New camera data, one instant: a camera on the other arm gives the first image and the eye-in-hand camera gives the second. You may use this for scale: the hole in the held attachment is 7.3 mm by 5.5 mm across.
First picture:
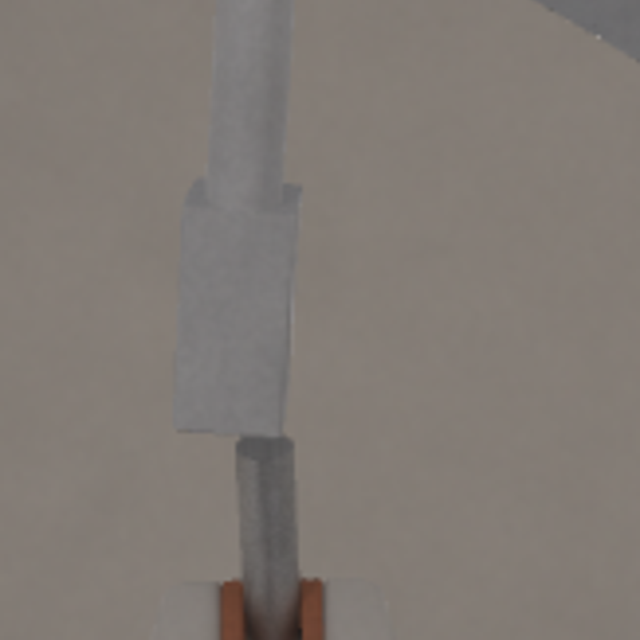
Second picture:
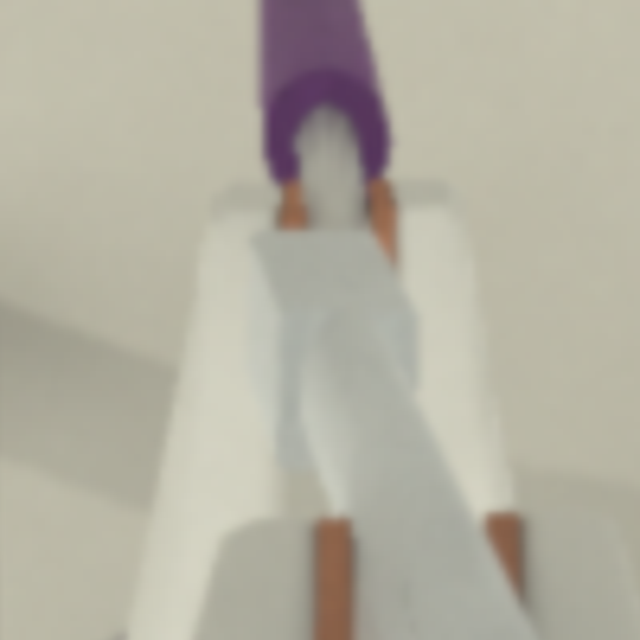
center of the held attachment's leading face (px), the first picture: x=232, y=413
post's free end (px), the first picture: x=264, y=446
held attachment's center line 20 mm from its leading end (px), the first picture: x=244, y=191
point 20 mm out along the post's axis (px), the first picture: x=253, y=226
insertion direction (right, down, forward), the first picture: [0.04, 0.97, 0.26]
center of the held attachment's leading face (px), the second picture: x=310, y=302
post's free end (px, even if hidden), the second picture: x=344, y=280
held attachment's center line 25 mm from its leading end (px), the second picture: x=359, y=417
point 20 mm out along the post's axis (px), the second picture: x=354, y=361
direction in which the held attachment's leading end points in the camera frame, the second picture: [-0.19, -0.19, 0.96]
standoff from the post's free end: 3.4 mm
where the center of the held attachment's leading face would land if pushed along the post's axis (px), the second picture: x=309, y=290
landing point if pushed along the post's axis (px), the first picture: x=234, y=449
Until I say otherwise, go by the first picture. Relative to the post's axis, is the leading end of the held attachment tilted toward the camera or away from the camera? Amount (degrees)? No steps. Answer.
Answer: away, 1°
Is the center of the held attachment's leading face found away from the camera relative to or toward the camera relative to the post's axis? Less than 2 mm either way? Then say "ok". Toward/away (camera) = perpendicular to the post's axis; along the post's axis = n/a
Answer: ok
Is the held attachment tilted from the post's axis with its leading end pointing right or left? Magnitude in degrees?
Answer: left, 6°
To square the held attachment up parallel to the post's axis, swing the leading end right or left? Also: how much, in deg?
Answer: right, 6°
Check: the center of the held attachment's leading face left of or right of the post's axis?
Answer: left
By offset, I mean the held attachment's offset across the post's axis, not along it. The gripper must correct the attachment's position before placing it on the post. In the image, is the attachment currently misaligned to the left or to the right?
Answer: To the left
